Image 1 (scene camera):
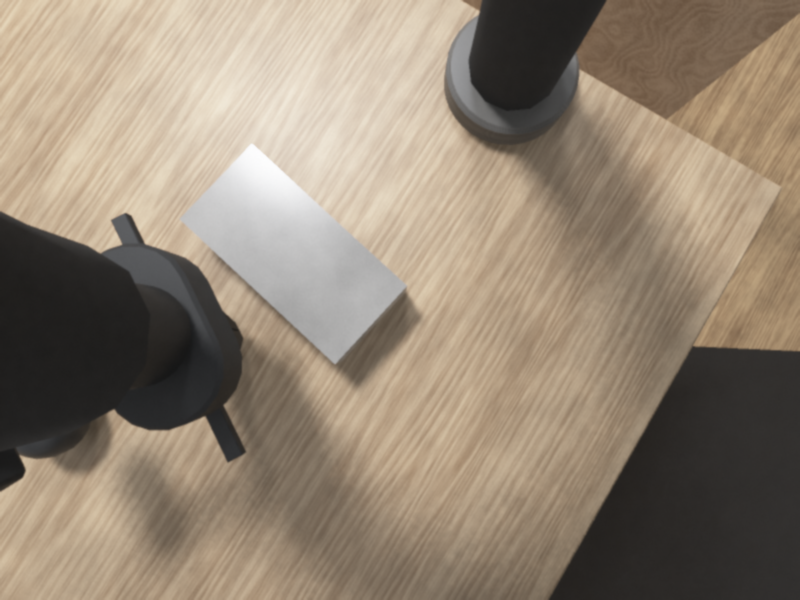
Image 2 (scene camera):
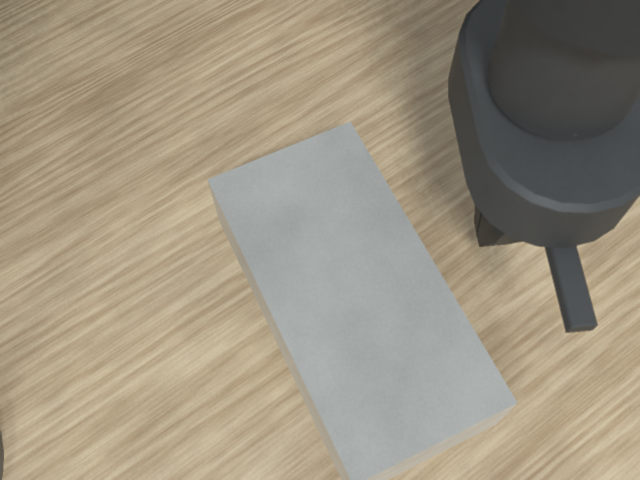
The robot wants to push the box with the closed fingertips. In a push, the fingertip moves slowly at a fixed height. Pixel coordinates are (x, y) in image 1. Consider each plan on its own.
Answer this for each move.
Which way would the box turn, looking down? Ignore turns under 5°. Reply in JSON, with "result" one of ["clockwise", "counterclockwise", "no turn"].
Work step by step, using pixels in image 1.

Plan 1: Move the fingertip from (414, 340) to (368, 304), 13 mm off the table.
Center of mass: (299, 257)
Looking along the push, its line passes 4 mm right of the center of mass.
That leaves almost no lever to turn it.
Answer: {"result": "no turn"}

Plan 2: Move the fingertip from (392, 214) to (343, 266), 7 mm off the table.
Center of mass: (299, 257)
Looking along the push, its line passes 23 mm left of the center of mass.
Pushing on the left turns it clockwise.
Answer: {"result": "clockwise"}

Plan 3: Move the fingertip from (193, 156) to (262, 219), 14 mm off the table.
Center of mass: (299, 257)
Looking along the push, its line passes 1 mm left of the center of mass.
That leaves almost no lever to turn it.
Answer: {"result": "no turn"}

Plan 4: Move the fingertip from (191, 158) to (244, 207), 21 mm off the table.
Center of mass: (299, 257)
The line of the push goes through the center of mass.
That leaves almost no lever to turn it.
Answer: {"result": "no turn"}
